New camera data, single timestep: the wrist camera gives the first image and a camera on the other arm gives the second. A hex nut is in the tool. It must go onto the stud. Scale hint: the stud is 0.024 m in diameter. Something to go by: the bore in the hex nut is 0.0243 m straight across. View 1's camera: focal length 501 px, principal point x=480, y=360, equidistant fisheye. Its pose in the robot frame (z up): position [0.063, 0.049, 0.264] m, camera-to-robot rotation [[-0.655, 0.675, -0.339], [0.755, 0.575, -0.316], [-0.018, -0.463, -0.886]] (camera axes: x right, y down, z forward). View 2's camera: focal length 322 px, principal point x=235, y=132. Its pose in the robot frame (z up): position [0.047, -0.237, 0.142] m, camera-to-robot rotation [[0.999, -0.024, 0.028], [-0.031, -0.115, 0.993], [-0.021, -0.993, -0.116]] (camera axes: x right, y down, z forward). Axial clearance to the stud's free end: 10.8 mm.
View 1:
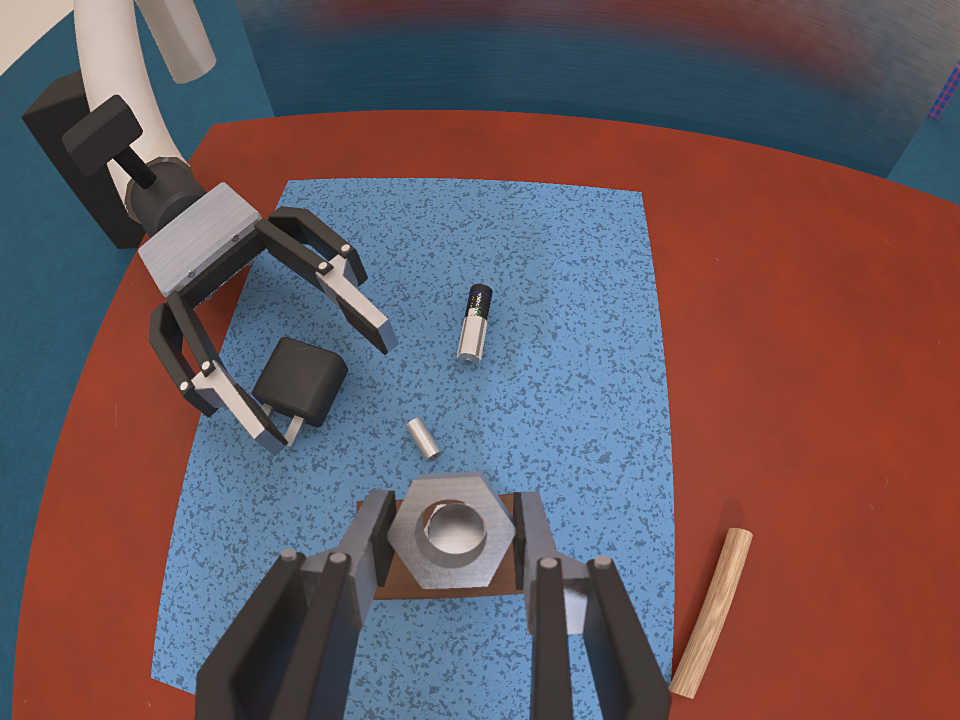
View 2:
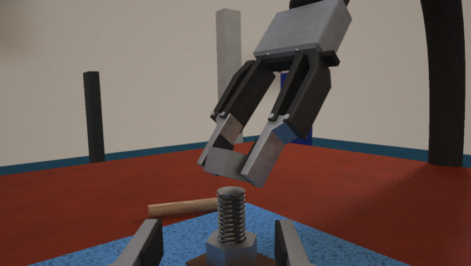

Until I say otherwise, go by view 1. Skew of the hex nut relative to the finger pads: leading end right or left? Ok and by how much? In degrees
0 degrees
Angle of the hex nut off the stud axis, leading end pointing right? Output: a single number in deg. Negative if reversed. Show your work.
Leading end at x=454, y=522
20 mm back along its center line: x=450, y=534
If it were straight, that would be at x=451, y=513
The difference has a component of 0.3 px left
At about 2.97 px/mm, that's 0.3 / 2.97 = 0.1 mm
Its top leans asin(0.1 / 20) = 0° that way
So: 0
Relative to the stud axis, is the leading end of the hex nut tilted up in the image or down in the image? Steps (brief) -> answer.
Leading end at x=454, y=522
20 mm back along its center line: x=450, y=534
If it were straight, that would be at x=451, y=513
The difference has a component of 20.1 px down in the image
At about 2.89 px/mm, that's 20.1 / 2.89 = 7.0 mm
Its top leans asin(7.0 / 20) = 20° that way, so its leading end points up in the image
So: Up
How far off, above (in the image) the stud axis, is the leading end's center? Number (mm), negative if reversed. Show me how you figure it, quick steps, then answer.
Leading end at x=454, y=522, stud at x=456, y=530
Gap along the axis ≈ 10.8 mm
Pushed straight on, it lands at x=456, y=527
Its miss has a component of 3.6 px up in the image
Scale that way ≈ 2.46 px/mm
Offset = 3.6 / 2.46 = 1.5 mm
So: 1.5
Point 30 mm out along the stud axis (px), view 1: x=451, y=518
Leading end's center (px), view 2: x=229, y=177
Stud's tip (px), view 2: x=230, y=190
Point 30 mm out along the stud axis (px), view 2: x=229, y=154
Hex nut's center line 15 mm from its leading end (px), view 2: x=233, y=159
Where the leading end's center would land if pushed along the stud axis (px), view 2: x=229, y=190
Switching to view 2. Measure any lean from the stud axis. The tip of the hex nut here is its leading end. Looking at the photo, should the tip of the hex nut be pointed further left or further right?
It should be pointed further right.
